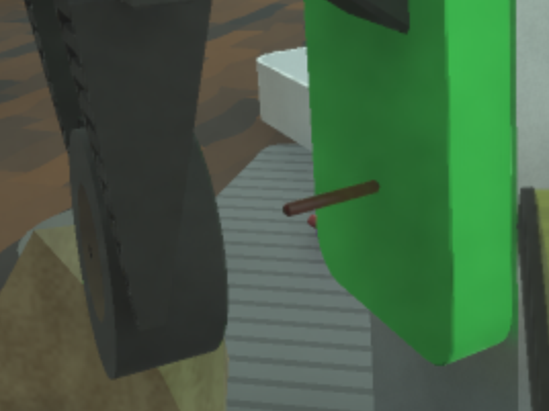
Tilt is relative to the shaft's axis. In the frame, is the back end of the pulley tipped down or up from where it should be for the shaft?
up
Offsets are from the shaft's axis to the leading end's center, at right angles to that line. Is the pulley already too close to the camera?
No
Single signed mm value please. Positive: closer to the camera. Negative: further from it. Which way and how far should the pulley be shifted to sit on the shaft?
3.8
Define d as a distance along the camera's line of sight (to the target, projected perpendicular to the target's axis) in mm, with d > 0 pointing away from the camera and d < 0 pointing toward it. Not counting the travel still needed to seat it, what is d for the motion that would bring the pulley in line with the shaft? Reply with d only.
-3.8
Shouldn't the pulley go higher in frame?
No
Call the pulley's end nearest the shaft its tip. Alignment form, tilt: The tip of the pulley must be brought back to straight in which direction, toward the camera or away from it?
The tip must be brought back 4° away from the camera.
